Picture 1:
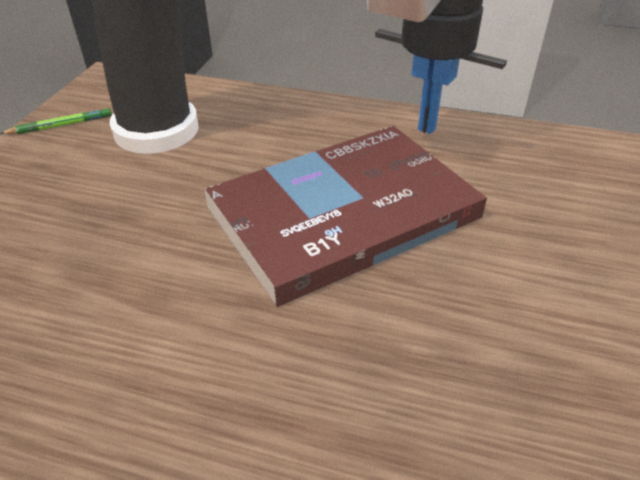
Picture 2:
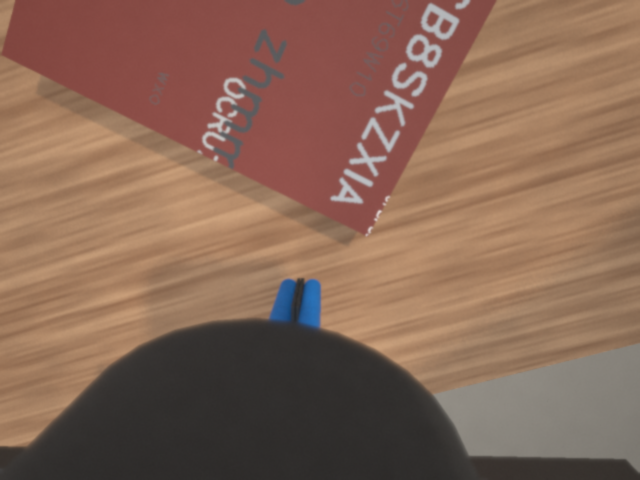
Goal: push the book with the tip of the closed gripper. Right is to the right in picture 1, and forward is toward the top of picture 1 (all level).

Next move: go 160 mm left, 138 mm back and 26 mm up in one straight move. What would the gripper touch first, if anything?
The book
